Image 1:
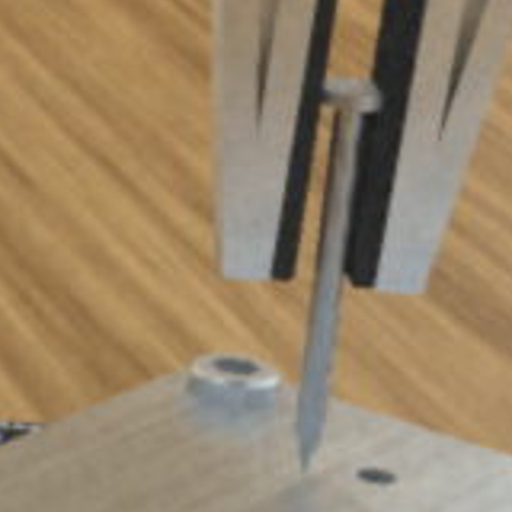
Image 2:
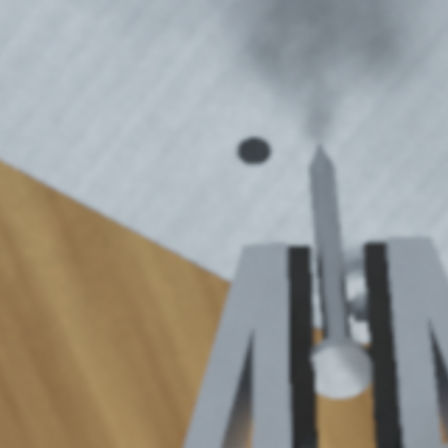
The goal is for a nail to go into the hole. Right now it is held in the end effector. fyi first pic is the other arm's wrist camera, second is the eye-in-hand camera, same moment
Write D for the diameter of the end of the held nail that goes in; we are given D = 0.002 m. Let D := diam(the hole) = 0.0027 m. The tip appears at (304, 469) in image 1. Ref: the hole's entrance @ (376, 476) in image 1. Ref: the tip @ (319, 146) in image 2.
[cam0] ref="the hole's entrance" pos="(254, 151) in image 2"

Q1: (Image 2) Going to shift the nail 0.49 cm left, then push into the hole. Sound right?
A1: Yes. It's already straight, so go ahead.
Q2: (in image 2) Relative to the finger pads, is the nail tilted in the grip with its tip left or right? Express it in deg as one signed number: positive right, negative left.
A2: -1.6
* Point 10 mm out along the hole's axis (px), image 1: (399, 337)
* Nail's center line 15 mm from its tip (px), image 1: (330, 258)
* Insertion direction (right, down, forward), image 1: [-0.09, 0.94, 0.32]
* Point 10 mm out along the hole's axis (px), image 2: (254, 229)
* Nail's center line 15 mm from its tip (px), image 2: (330, 265)
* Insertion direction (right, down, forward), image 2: [0.01, -0.58, 0.82]
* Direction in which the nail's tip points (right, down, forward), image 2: [-0.01, -0.58, 0.82]
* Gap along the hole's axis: 0.02 cm
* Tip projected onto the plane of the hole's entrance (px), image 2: (319, 144)
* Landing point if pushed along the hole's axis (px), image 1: (304, 471)
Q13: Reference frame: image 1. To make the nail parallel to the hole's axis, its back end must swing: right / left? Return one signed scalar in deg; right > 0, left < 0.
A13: 1.6
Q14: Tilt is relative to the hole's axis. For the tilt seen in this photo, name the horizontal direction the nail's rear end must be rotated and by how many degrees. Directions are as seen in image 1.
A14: Right, 1.6°
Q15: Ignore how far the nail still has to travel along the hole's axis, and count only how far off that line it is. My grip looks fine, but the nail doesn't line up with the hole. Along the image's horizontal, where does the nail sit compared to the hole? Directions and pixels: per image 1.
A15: To the left of it.
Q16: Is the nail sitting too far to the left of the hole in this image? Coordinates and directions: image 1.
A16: Yes
